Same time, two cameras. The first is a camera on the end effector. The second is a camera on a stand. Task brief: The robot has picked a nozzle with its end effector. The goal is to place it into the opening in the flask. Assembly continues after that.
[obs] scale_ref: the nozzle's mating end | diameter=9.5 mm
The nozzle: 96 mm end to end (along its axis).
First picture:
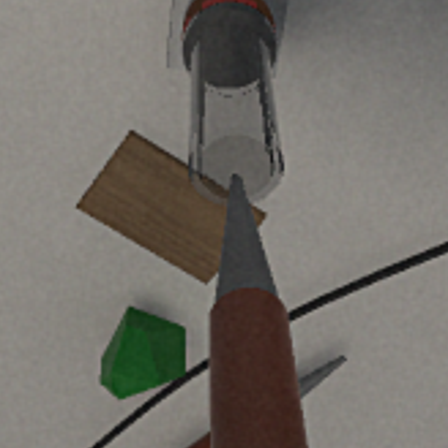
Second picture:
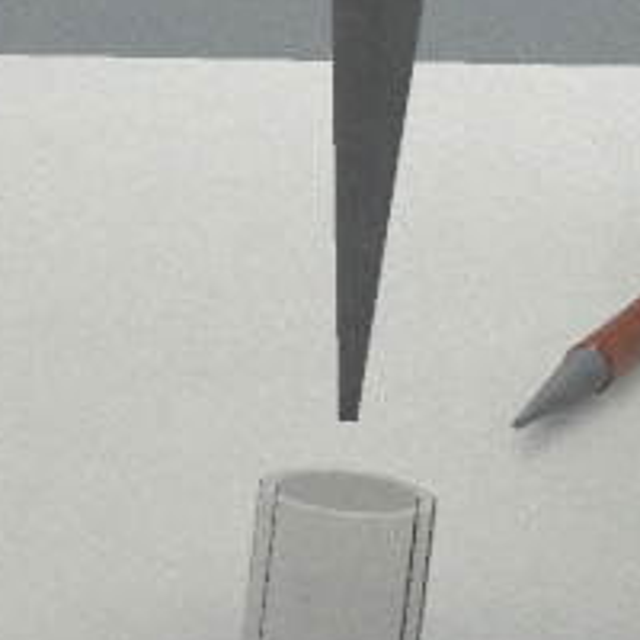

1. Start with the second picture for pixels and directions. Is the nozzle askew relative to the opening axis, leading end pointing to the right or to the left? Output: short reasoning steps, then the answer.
Leading end at (347, 420)
30 mm back along its center line: (369, 115)
If it were straight, that would be at (382, 119)
The difference has a component of 14.1 px to the left
At about 10.24 px/mm, that's 14.1 / 10.24 = 1.4 mm
Its tail end leans asin(1.4 / 30) = 3° that way, so its leading end points to the right
=> Right
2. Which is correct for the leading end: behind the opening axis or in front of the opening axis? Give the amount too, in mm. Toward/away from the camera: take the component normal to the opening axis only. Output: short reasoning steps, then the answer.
The second picture: leading end at (347, 420), opening at (348, 492)
The first picture: leading end at (236, 178), opening at (235, 167)
Let g be the gap along the axis, d the offset away from the second picture's camera, and s the offset to the right in the second picture
s ≈ -0.9 mm
In the second picture it looks 6.9 mm out along the axis: 0.97 g + 0.26 d = 6.9
In the first picture it looks 1.9 mm out along the axis: 0.53 g - 0.76 d + 0.37 s = 1.9
Solving: g = 6.7 mm, d = 1.7 mm
=> Behind, 1.7 mm
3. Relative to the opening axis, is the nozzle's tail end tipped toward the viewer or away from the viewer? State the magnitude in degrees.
Away, 7 deg
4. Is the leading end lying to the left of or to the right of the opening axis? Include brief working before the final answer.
Leading end at (347, 420), opening at (348, 492)
Gap along the axis ≈ 6.7 mm
Pushed straight in, it lands at (340, 486)
Its miss has a component of 8.8 px to the left
Scale that way ≈ 10.16 px/mm
Offset = 8.8 / 10.16 = 0.9 mm
=> Left
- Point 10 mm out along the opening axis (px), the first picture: (237, 198)
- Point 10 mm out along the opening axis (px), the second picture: (360, 392)
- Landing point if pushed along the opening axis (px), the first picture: (235, 158)
